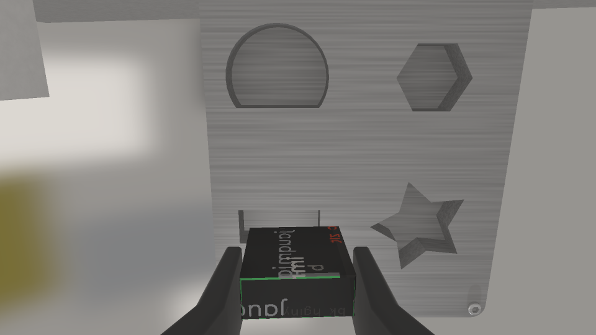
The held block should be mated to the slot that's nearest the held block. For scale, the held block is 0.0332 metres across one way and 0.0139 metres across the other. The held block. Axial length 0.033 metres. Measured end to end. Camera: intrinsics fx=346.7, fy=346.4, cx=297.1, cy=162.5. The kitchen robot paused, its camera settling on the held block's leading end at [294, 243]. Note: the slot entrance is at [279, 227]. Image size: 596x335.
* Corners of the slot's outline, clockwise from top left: [238, 210], [320, 210], [319, 243], [239, 243]
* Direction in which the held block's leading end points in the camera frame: [-0.04, -0.25, 0.97]
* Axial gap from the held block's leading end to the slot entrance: 19 mm
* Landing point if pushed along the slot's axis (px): [294, 222]
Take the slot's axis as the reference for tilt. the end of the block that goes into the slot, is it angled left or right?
left
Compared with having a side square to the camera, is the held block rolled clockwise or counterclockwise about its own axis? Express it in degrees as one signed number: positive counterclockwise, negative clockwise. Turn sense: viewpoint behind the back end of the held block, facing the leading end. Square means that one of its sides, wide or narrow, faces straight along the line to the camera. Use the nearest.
-3
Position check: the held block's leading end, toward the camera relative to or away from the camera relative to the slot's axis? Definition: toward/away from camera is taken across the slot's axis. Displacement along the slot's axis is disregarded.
Toward
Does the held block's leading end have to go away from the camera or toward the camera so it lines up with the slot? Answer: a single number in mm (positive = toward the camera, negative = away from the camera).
-3
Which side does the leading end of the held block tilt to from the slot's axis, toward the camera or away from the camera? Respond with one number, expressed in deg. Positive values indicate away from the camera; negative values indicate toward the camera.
0
